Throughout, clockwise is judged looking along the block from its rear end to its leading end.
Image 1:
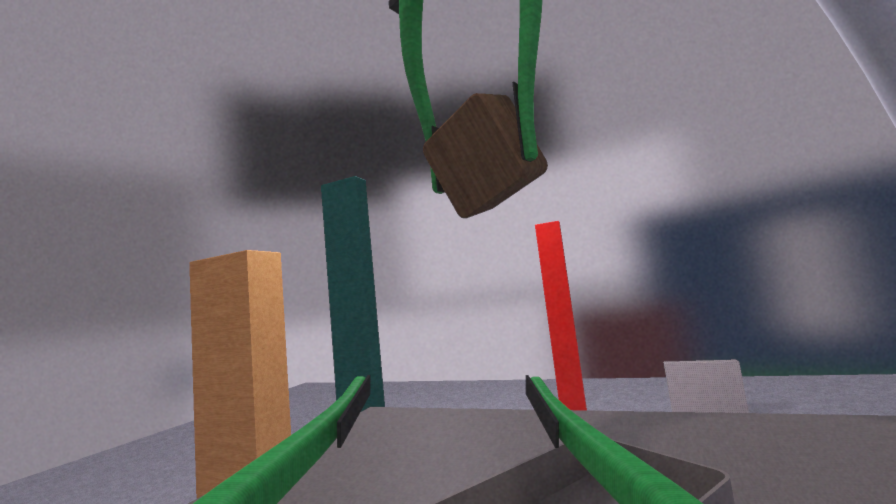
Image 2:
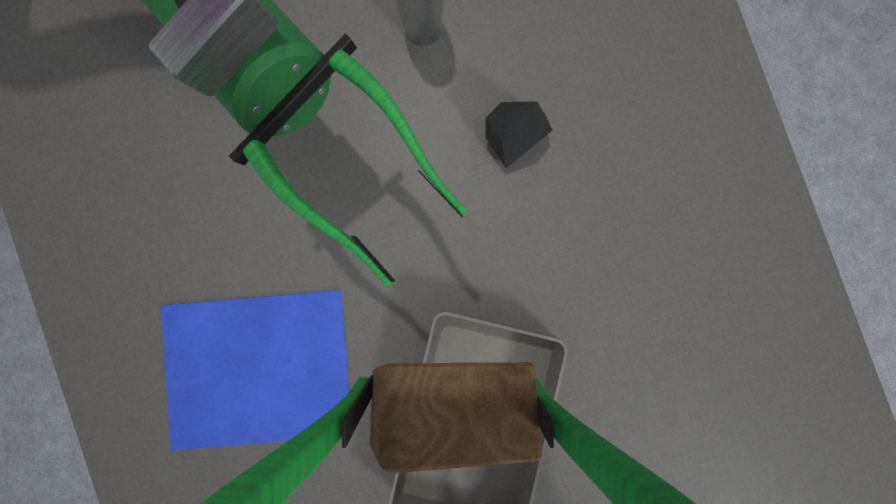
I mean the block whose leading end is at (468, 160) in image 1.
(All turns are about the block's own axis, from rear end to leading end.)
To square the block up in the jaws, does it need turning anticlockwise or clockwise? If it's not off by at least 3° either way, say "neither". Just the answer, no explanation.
Anticlockwise
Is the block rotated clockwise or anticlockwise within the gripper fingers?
Clockwise
